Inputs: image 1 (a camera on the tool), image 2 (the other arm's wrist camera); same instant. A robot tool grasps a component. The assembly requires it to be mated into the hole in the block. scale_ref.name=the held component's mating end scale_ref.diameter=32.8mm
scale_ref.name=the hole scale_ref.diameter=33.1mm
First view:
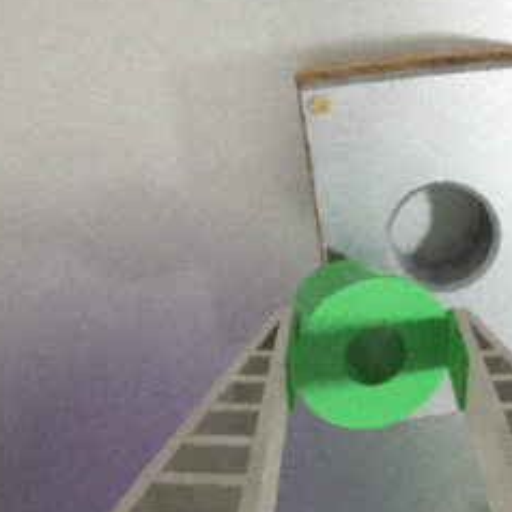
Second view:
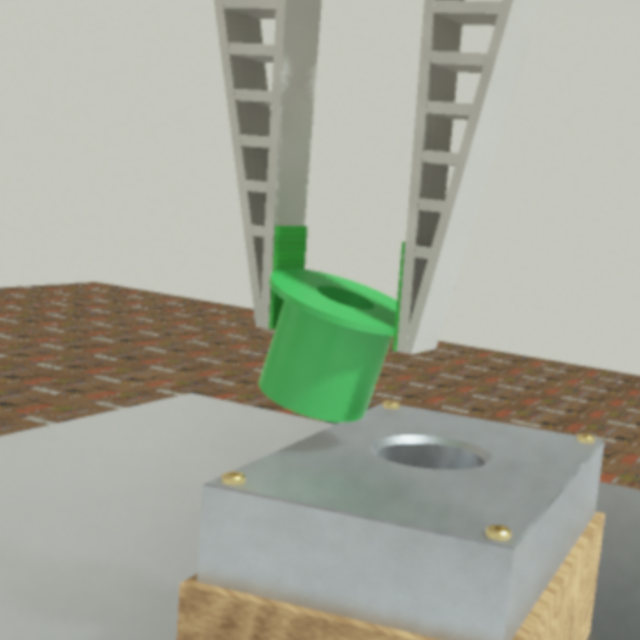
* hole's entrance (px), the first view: (443, 238)
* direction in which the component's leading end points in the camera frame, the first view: [-0.27, -0.37, 0.89]
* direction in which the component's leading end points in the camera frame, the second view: [-0.34, 0.90, 0.26]
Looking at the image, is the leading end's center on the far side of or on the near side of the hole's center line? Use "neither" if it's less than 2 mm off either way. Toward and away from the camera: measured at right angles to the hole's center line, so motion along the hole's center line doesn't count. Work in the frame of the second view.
neither
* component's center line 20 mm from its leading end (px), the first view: (362, 337)
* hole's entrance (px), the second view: (431, 451)
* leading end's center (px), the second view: (312, 396)
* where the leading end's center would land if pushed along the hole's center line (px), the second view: (309, 442)
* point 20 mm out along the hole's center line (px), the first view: (452, 258)
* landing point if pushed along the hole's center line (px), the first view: (343, 293)
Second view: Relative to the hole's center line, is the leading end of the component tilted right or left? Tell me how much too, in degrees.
13° left
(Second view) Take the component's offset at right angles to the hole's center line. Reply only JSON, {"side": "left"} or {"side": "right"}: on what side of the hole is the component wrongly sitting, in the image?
{"side": "left"}
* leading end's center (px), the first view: (343, 310)
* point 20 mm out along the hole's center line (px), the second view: (437, 387)
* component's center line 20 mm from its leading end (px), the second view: (333, 335)
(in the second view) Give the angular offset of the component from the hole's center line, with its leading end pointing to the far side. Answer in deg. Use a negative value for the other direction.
8
